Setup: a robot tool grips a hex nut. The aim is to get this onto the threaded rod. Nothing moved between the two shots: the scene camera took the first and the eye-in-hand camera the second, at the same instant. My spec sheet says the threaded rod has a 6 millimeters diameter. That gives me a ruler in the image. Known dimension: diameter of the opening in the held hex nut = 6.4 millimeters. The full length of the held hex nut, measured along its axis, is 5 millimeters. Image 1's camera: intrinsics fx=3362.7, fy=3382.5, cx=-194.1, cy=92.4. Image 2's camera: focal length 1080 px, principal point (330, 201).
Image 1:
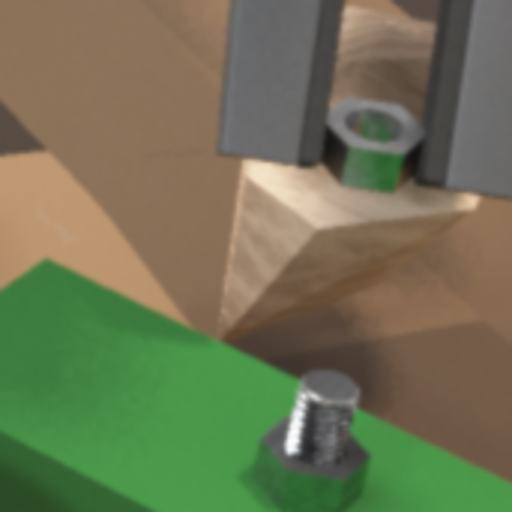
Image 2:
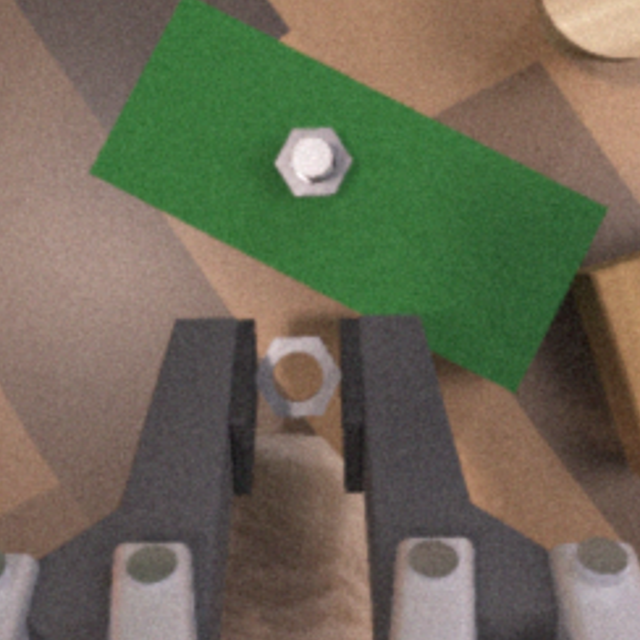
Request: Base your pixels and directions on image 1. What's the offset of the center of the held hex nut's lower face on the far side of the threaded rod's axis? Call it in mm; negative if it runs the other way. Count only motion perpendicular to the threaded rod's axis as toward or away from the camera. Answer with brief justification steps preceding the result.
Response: Leading end at (365, 166), threaded rod at (330, 385)
Gap along the axis ≈ 8.5 mm
Pushed straight on, it lands at (349, 235)
Its miss has a component of 149.9 px away from the camera
Scale that way ≈ 5.14 px/mm
Offset = 149.9 / 5.14 = 29.2 mm
Final answer: 29.2
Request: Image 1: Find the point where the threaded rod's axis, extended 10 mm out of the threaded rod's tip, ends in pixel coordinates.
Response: (351, 300)
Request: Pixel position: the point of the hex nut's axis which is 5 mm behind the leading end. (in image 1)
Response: (375, 126)
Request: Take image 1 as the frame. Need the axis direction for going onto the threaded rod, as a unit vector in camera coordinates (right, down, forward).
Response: [-0.12, 0.86, 0.49]
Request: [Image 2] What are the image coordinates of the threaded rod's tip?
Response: (311, 156)
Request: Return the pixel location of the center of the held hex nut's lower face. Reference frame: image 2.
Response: (298, 374)
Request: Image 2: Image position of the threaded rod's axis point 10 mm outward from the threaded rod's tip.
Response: (309, 148)
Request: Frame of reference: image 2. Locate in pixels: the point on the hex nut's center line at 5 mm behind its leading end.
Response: (297, 376)
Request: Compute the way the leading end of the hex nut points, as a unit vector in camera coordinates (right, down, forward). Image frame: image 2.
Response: [0.00, 0.11, 0.99]
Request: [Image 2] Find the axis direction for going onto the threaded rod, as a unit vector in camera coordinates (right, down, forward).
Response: [0.01, 0.06, 1.00]
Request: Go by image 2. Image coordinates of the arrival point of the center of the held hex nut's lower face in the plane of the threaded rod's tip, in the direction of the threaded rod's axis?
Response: (301, 368)
